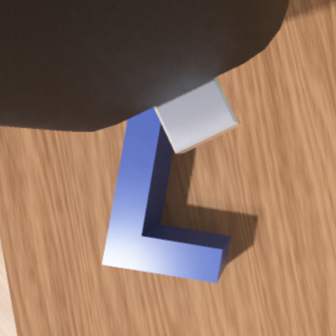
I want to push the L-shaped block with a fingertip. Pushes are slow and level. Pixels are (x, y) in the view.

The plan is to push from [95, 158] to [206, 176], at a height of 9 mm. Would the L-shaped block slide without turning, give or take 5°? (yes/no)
no
